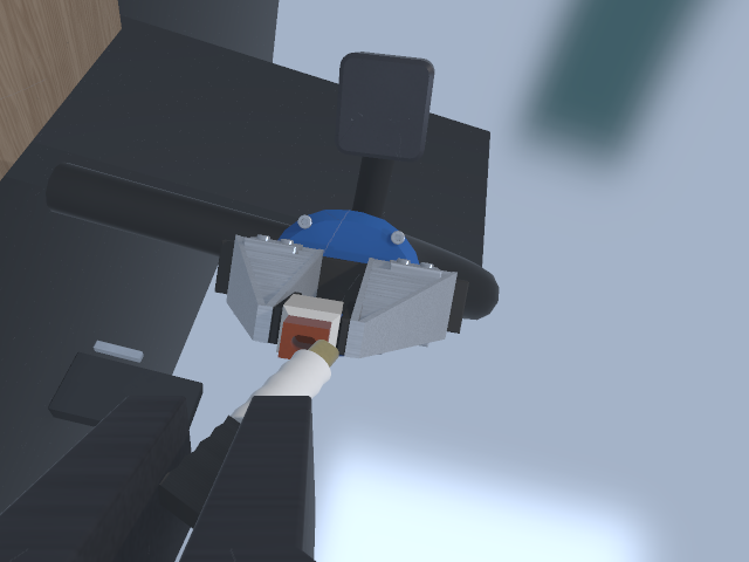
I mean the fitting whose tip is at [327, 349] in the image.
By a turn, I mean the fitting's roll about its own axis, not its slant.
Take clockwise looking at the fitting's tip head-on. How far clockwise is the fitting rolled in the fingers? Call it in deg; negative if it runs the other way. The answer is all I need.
-31
